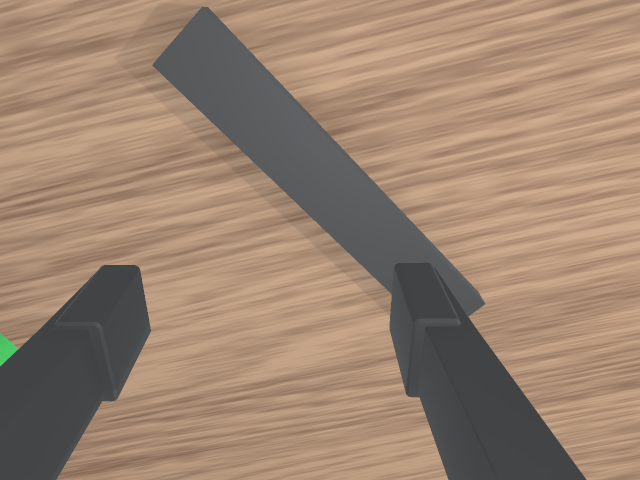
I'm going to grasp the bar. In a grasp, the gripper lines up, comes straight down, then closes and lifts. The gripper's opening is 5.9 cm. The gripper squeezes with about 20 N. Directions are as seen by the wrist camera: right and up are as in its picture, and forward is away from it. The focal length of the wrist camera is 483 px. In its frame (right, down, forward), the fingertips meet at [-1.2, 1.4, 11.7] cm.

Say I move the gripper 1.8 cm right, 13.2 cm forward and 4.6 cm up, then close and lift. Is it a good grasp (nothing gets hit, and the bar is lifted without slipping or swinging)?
No

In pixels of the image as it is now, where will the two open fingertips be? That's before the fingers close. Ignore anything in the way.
[273, 179] and [387, 178]

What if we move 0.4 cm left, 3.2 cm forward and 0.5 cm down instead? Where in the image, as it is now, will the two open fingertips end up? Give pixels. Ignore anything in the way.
[171, 304] and [364, 302]

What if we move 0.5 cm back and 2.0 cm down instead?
[138, 390] and [394, 387]

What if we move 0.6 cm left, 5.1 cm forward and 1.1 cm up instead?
[182, 248] and [352, 247]
